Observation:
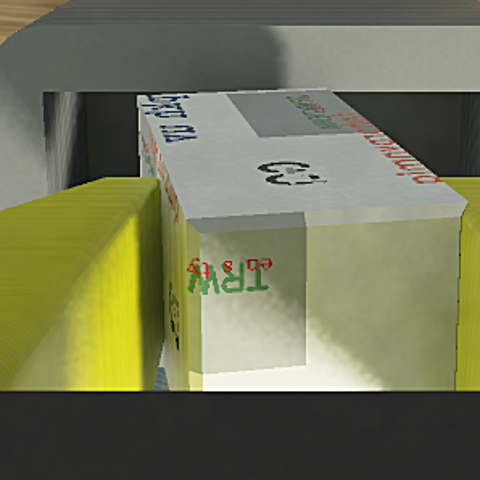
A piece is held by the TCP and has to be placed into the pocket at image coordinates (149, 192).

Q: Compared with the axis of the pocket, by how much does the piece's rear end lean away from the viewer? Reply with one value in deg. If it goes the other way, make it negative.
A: -4
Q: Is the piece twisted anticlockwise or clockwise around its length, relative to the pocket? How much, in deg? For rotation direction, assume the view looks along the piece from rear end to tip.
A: 0°
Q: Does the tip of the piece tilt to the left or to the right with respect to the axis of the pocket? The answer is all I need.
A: left
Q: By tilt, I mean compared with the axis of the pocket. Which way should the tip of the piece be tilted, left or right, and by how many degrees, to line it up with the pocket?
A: Right, 11 degrees
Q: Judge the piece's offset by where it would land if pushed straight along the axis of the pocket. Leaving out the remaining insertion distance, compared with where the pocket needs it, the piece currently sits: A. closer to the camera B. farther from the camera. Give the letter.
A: A
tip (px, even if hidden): (233, 181)
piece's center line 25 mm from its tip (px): (271, 245)
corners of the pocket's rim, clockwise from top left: (42, 91), (250, 91), (252, 288), (52, 288)
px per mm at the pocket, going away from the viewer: 7.5
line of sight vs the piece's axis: 18°
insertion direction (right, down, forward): [0.00, -0.24, 0.97]
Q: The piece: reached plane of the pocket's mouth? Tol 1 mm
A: no
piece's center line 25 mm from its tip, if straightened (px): (220, 247)
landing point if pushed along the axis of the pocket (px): (236, 168)
